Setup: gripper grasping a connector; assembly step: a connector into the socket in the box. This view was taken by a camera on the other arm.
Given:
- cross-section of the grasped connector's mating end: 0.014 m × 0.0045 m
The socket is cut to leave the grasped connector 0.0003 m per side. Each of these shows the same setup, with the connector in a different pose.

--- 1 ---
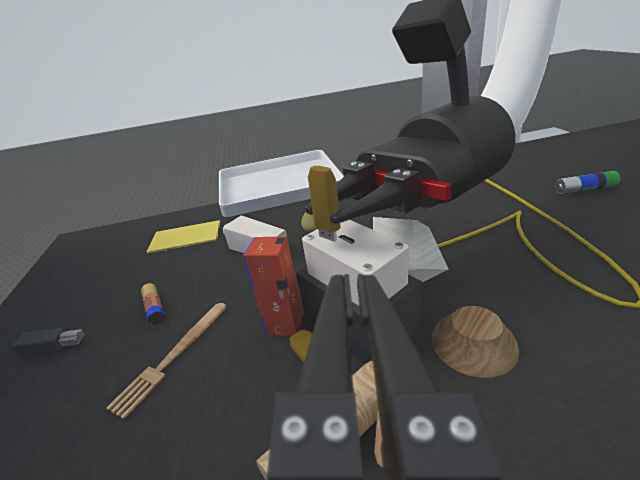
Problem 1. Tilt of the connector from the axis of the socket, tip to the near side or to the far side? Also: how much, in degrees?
0.1 degrees to the far side
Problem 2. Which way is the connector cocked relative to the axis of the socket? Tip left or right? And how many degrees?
0.4 degrees left
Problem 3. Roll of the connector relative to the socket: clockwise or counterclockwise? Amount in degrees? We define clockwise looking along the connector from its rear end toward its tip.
8.3 degrees counterclockwise
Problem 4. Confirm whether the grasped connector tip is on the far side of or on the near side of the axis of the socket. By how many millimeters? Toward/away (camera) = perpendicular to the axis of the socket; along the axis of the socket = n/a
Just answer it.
8.8 mm to the near side
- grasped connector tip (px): (328, 237)
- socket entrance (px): (347, 238)

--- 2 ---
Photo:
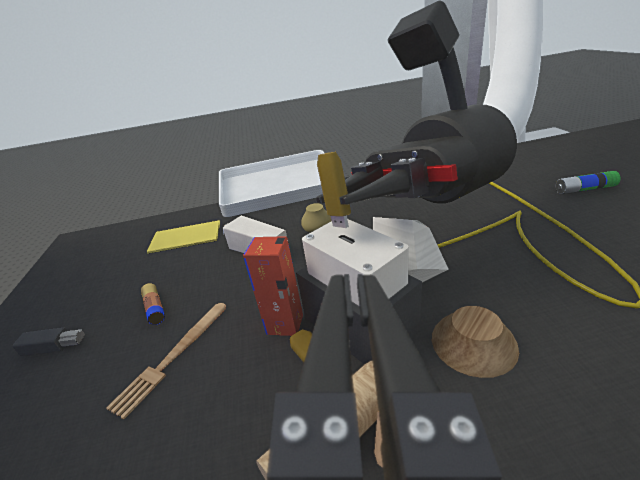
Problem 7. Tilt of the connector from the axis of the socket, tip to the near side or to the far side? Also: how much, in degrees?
15.0 degrees to the near side
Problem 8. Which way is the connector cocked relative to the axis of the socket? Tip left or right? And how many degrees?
5.3 degrees right
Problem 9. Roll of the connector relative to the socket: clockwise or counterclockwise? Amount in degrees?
0.0 degrees
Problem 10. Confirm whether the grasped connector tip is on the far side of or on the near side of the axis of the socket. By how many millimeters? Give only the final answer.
2.4 mm to the near side
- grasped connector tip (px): (341, 226)
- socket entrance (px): (347, 238)

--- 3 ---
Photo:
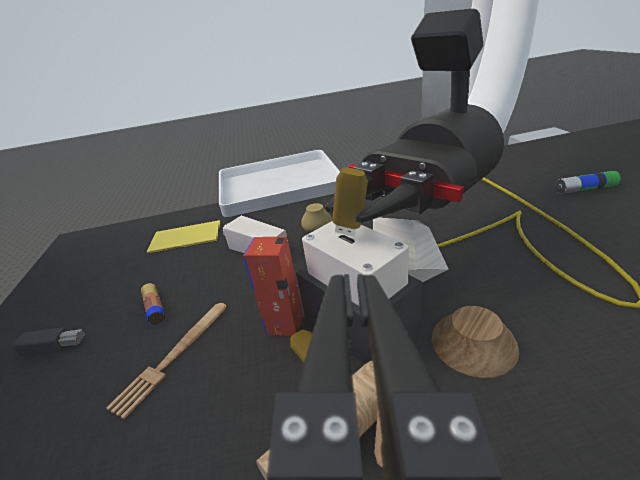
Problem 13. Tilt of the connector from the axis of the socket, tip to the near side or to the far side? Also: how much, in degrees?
11.2 degrees to the far side
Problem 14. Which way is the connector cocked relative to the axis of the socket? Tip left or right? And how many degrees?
9.6 degrees left
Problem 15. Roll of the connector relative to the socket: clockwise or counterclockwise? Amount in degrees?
31.4 degrees counterclockwise
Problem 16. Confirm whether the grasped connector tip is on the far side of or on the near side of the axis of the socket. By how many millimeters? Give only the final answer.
1.4 mm to the near side
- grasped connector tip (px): (345, 232)
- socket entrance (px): (347, 238)

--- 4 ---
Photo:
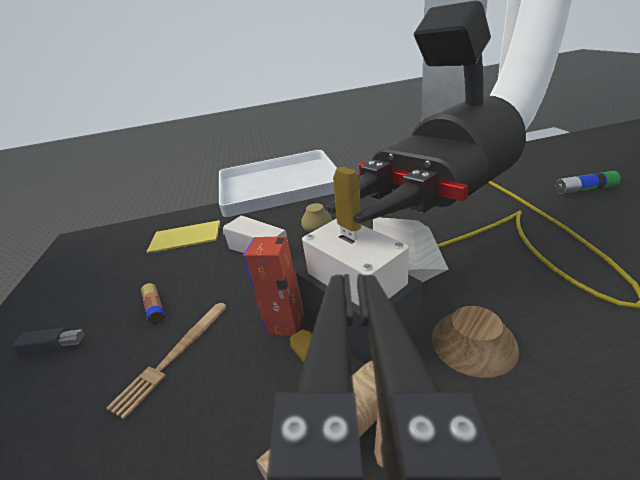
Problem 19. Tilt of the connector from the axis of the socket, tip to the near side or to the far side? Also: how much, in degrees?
1.8 degrees to the far side
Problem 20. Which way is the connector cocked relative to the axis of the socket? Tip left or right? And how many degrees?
1.3 degrees left
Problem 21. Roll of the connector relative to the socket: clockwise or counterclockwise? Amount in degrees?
0.0 degrees
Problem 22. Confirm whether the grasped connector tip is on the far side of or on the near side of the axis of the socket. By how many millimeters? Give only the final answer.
1.0 mm to the far side
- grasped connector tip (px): (349, 236)
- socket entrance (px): (347, 238)

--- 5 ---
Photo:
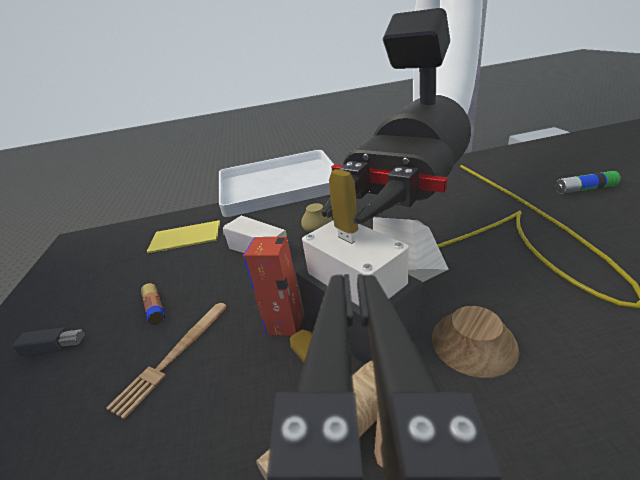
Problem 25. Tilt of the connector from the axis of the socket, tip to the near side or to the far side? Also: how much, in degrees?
0.1 degrees to the far side
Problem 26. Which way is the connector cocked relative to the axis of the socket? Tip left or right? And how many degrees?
0.1 degrees right
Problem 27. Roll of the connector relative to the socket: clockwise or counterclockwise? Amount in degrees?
0.0 degrees
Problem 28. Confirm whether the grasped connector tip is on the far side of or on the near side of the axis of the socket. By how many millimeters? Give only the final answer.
0.1 mm to the far side
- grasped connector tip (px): (347, 238)
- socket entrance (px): (347, 238)

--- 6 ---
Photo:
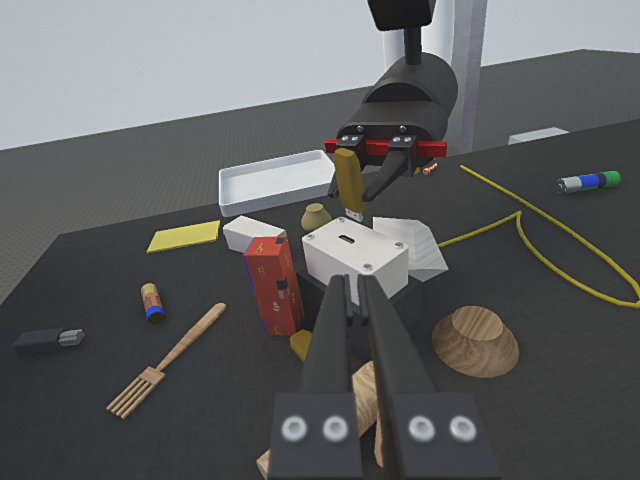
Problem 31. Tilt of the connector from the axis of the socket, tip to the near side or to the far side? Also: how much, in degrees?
7.0 degrees to the far side
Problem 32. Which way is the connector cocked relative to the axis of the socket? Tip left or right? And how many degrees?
4.0 degrees right
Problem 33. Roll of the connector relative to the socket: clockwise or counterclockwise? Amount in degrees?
3.4 degrees clockwise
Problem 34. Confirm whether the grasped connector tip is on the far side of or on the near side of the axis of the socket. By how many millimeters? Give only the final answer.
6.2 mm to the far side
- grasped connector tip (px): (355, 217)
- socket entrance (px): (347, 238)
